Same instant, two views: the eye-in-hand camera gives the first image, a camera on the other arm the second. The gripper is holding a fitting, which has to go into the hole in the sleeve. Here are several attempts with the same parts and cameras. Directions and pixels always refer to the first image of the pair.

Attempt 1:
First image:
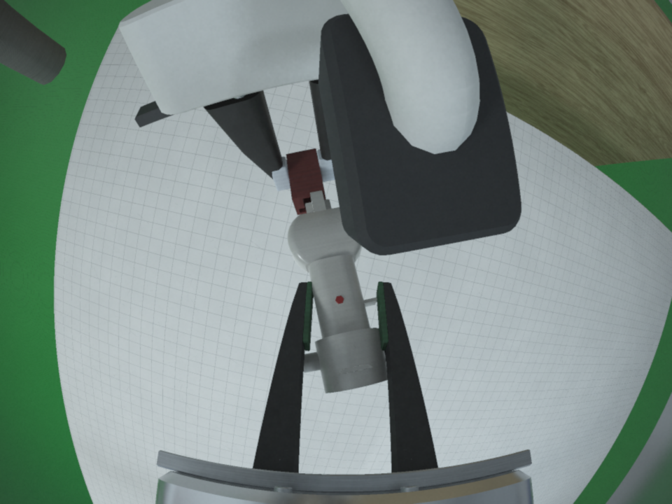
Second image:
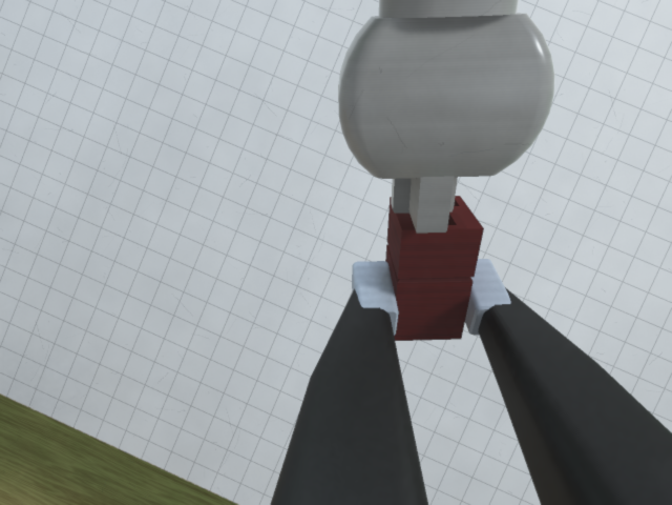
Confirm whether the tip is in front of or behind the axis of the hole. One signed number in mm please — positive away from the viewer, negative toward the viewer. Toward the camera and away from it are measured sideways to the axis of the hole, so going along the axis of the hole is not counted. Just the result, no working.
-8.6
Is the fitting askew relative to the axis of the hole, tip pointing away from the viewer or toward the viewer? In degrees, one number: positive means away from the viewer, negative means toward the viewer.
0
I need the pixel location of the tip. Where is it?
[316, 198]

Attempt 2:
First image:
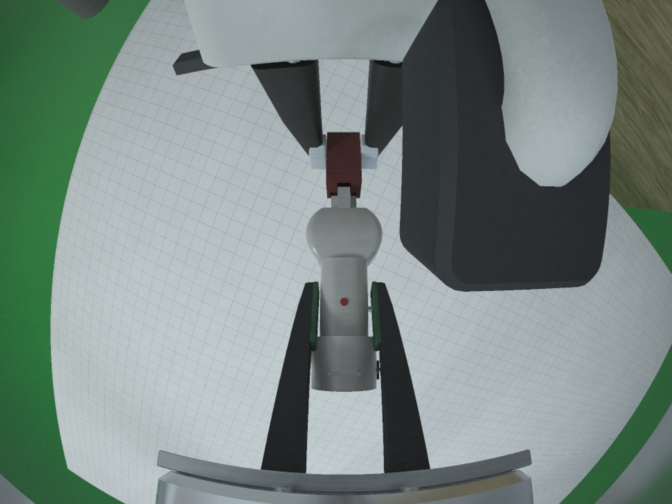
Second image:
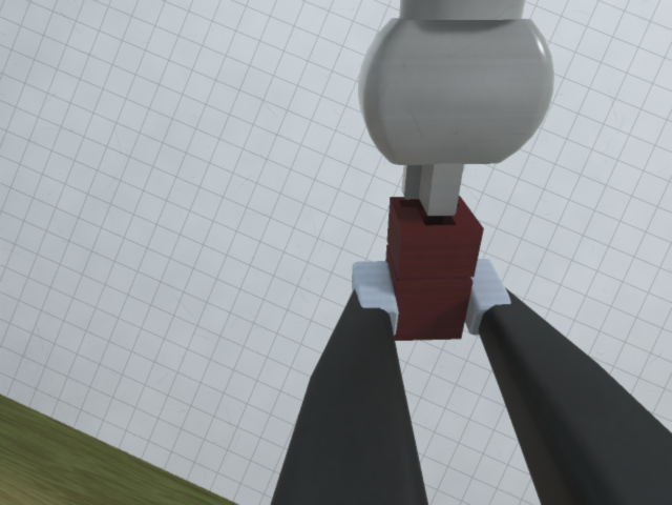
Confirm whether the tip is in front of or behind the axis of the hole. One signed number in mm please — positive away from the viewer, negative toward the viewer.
0.0
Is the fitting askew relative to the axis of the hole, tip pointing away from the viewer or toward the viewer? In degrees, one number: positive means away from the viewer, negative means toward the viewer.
0
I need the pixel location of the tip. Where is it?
[343, 193]
